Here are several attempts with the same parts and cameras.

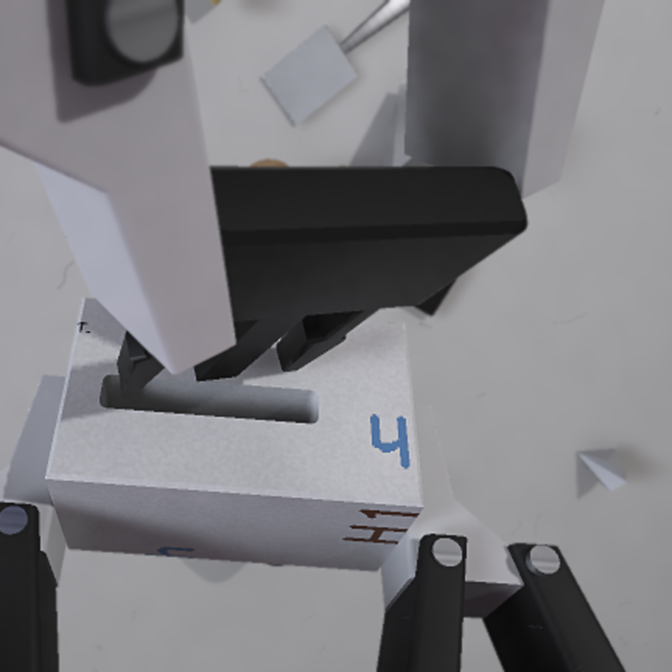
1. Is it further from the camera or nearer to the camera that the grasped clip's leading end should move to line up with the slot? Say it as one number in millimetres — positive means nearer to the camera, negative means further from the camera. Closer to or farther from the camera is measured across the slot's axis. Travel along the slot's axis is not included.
+4
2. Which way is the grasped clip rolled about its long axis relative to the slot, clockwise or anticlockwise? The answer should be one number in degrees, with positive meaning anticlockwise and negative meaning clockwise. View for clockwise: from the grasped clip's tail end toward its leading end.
+19
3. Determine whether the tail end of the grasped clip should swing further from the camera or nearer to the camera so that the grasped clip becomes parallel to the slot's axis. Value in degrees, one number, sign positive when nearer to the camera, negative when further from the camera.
-12
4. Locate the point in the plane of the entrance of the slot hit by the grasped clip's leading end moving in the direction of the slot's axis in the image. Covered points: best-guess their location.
(211, 379)

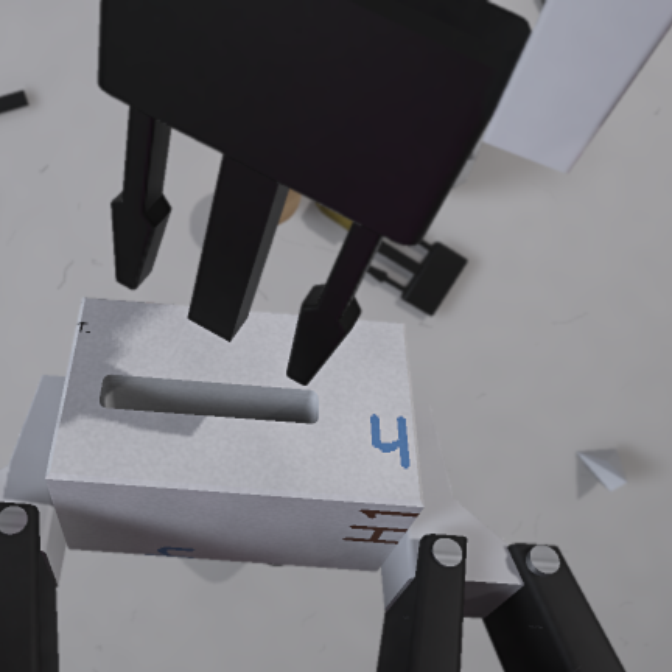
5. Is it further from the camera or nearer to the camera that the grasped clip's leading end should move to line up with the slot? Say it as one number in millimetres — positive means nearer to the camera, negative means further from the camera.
0
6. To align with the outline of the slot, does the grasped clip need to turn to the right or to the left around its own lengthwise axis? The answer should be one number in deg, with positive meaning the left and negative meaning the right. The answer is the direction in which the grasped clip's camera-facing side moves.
-26
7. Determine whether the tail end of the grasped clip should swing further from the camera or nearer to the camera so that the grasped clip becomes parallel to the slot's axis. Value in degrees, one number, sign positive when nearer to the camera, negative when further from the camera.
+1
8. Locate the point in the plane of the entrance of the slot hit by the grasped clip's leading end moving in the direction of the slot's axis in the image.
(210, 397)

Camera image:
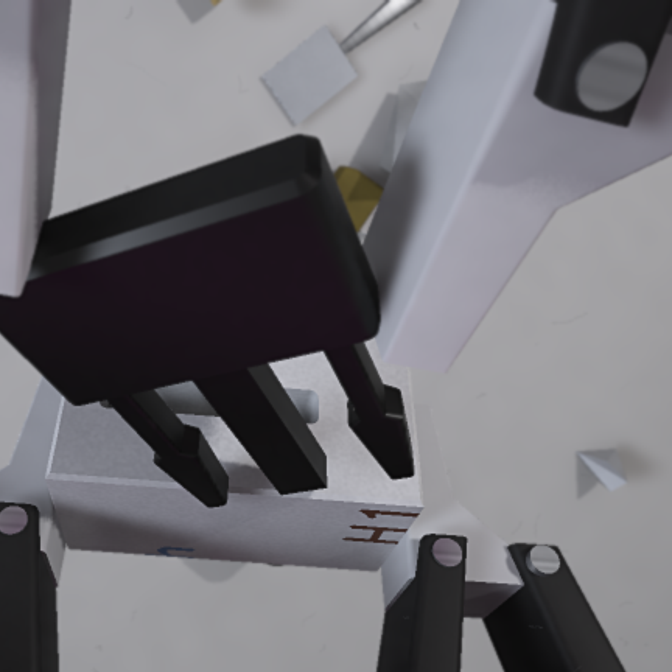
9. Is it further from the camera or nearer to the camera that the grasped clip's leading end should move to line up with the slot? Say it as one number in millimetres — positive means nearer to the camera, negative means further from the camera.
-14
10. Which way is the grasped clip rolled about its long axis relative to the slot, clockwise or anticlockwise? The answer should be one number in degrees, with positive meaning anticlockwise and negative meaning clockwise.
0
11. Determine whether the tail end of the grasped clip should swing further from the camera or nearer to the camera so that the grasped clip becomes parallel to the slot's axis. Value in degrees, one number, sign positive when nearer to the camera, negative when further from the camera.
0
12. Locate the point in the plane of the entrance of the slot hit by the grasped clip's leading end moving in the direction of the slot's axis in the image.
(297, 498)

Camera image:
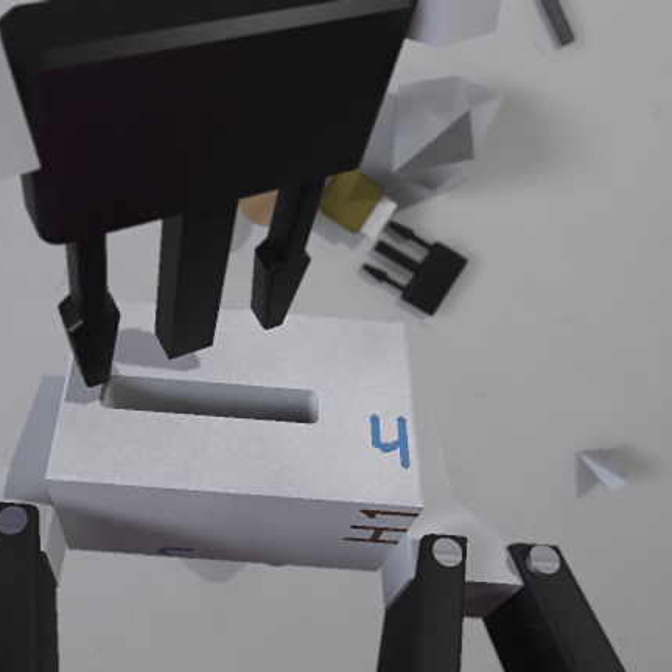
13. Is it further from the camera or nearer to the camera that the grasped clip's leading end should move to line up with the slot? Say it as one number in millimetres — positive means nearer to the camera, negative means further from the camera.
0
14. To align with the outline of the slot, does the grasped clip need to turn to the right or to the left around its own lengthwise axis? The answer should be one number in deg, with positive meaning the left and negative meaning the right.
+29
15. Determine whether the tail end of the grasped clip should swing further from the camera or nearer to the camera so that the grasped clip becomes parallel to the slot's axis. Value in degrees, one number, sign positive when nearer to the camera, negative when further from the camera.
0
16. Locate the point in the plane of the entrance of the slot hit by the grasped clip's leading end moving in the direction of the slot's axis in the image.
(181, 398)

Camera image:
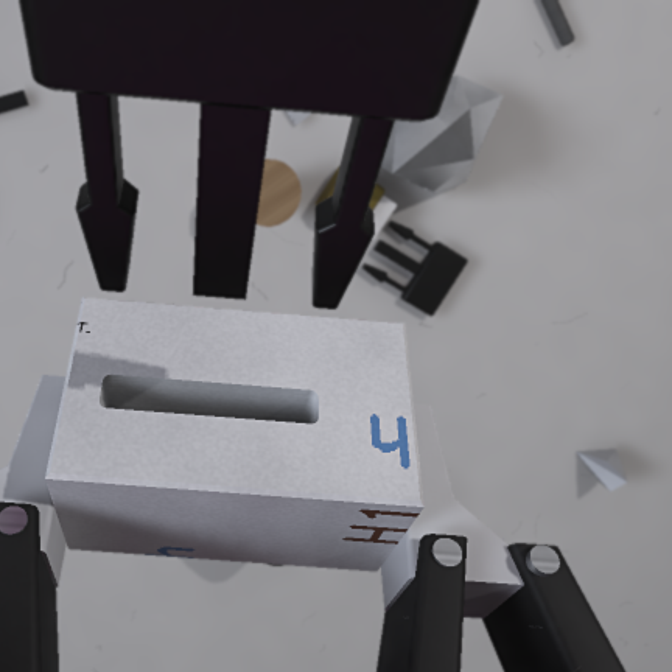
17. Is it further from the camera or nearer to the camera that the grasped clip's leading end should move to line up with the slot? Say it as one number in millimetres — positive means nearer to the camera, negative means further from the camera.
0
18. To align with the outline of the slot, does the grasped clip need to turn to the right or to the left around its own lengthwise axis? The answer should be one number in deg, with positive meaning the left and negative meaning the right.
0
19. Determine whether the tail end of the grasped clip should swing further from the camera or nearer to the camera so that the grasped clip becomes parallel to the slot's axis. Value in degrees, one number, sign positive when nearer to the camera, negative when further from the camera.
0
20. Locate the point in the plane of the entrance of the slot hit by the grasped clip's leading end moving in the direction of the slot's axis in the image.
(210, 398)

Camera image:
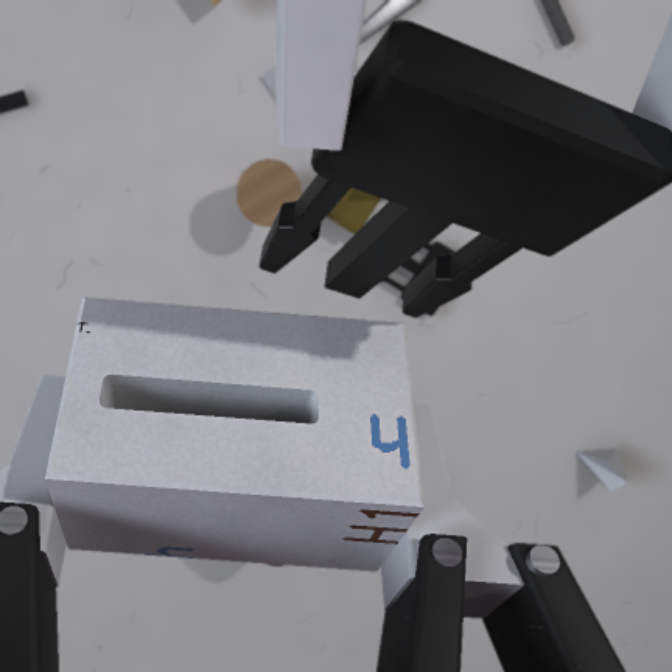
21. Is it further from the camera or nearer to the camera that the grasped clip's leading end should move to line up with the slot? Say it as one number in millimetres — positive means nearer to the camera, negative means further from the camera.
+25
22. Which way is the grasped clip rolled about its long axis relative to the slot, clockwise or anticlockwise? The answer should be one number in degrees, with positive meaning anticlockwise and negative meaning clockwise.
-5
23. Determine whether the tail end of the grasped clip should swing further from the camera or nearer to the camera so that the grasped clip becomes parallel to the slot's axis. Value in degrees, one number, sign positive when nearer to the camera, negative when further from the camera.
-13
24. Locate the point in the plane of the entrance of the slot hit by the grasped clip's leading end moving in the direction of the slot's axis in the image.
(337, 298)

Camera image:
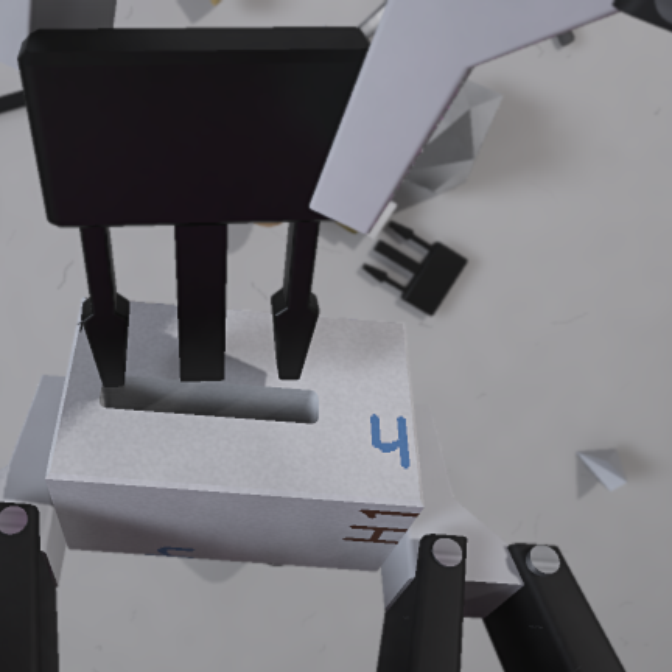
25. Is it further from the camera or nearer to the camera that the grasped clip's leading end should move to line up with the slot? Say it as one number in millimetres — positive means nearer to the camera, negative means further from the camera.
+1
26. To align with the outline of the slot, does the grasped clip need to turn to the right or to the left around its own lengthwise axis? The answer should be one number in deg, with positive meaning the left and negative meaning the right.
+6
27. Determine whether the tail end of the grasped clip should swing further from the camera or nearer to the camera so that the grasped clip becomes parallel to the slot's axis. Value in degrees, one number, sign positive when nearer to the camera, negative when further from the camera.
+11
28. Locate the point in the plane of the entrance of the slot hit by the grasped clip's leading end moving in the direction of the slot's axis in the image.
(200, 390)
